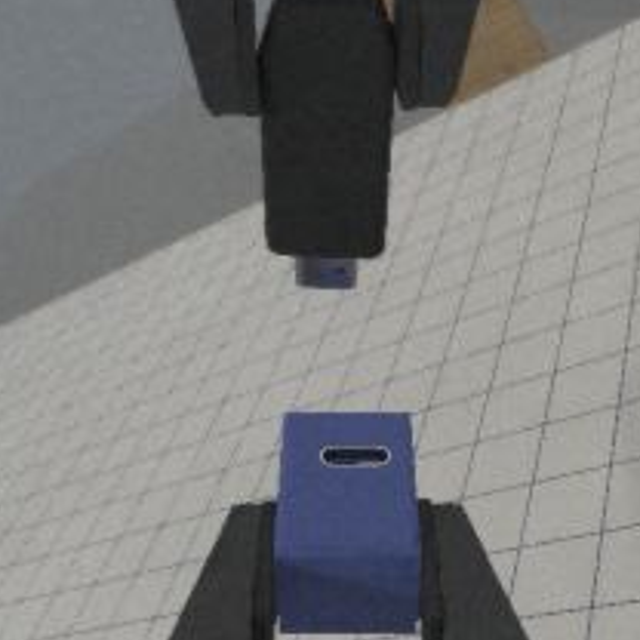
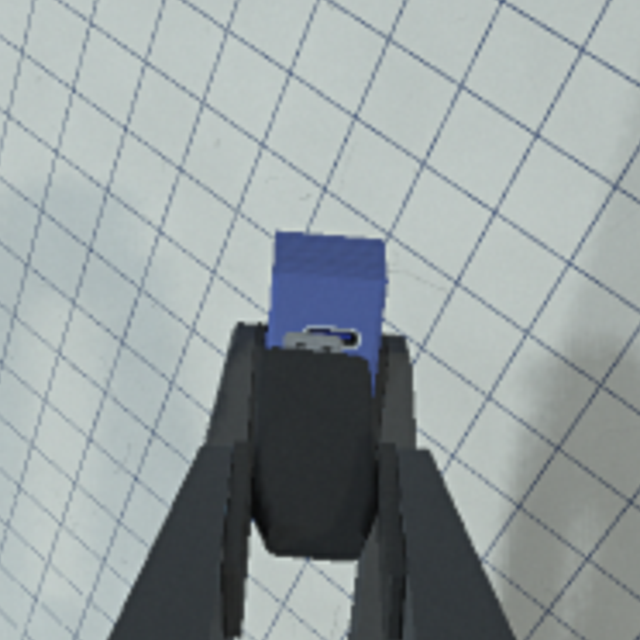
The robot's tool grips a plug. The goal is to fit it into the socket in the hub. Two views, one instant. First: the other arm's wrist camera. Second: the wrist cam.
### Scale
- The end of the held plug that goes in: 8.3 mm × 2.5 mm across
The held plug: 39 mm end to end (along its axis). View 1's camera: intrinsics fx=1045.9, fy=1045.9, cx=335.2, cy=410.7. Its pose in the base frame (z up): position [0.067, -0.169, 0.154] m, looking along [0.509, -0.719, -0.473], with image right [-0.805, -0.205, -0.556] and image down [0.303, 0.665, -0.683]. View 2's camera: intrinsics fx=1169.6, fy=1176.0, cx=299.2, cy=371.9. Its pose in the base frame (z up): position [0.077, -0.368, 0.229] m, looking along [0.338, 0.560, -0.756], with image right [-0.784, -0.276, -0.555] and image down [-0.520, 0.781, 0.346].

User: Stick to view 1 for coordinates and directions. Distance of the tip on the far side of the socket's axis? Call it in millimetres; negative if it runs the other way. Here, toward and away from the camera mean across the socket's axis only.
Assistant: 11.5
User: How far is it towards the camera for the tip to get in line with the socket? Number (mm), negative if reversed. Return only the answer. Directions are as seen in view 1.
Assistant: 11.5
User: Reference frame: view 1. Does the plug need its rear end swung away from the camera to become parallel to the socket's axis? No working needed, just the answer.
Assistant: Yes
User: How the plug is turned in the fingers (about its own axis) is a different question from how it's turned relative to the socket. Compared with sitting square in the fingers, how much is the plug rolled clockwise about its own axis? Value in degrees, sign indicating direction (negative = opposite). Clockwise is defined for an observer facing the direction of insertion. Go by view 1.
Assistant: 7
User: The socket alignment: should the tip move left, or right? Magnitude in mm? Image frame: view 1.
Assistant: Right, 3.7 mm
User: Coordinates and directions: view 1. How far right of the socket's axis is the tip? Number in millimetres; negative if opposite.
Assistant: -3.7
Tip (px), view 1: (326, 284)
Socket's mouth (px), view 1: (355, 456)
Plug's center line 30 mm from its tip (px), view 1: (327, 74)
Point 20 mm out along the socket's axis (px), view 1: (355, 336)
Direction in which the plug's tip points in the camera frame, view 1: [-0.01, 0.70, 0.72]
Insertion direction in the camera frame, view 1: [0.01, 0.77, 0.64]
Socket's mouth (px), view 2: (331, 338)
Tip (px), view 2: (312, 339)
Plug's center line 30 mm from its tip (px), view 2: (314, 488)
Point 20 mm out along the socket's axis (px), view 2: (331, 407)
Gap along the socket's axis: 20.4 mm
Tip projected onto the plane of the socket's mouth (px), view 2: (313, 272)
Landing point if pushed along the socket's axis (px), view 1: (328, 403)
